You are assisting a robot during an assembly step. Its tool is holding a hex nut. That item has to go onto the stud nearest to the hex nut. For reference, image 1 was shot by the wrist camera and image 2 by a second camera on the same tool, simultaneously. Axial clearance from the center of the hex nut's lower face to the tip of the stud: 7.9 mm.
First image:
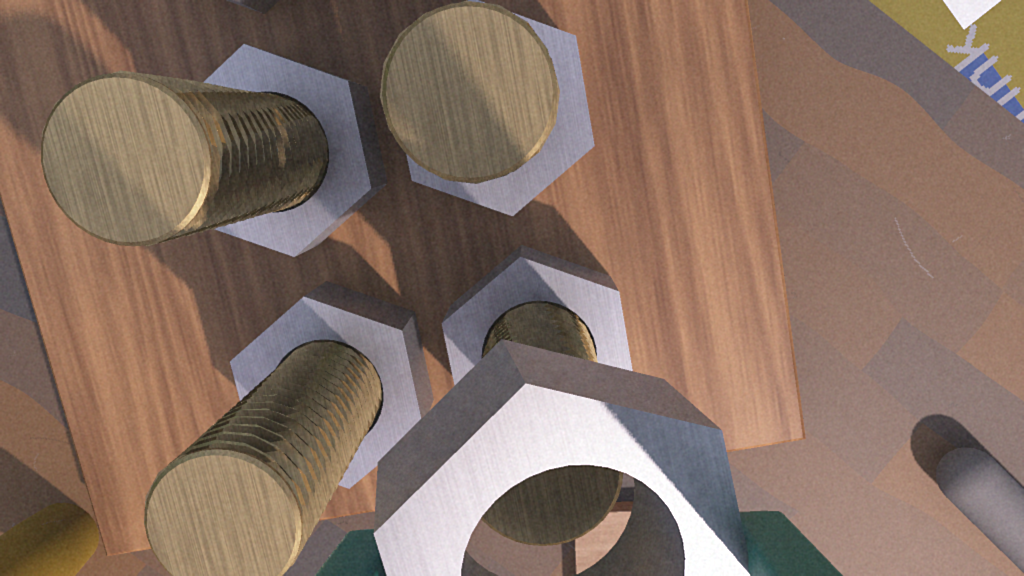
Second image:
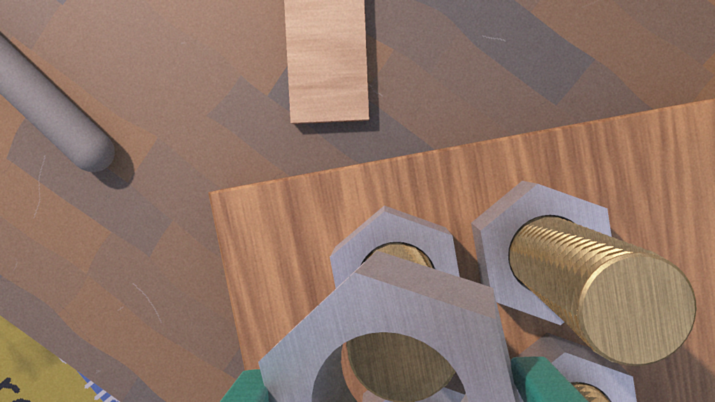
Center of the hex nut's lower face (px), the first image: [542, 496]
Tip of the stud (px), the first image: [542, 472]
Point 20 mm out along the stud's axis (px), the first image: [544, 539]
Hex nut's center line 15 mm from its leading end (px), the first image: [565, 549]
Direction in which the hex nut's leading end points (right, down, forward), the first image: [-0.14, -0.17, 0.98]
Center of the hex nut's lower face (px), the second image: [404, 363]
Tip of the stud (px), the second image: [403, 349]
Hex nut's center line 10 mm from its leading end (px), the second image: [397, 384]
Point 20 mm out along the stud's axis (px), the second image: [407, 388]
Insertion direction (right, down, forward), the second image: [0.05, -0.09, 1.00]
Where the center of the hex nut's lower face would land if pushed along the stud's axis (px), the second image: [403, 349]
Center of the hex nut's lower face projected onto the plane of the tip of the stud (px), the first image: [542, 472]
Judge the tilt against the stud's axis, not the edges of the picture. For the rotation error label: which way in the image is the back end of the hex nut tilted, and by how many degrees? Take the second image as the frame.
Left, 9°
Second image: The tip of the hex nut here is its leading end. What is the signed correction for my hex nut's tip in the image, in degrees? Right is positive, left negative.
-9°
